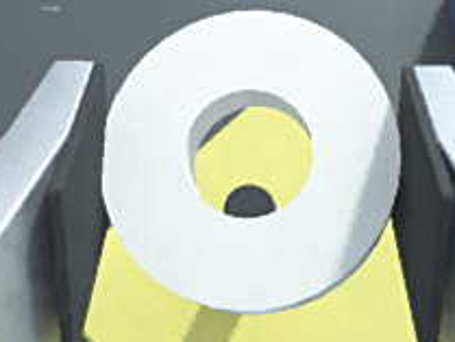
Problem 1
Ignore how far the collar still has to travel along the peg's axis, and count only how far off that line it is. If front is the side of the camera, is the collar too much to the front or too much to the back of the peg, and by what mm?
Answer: Too much to the front, 0.9 mm.

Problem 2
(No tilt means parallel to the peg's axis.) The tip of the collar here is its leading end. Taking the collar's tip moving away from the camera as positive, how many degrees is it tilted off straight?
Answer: 8°

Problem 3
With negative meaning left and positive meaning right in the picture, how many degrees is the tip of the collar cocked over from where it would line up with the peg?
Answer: 8°

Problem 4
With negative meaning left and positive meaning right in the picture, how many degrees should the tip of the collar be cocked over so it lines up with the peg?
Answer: -8°

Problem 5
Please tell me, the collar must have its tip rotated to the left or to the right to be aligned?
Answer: To the left.
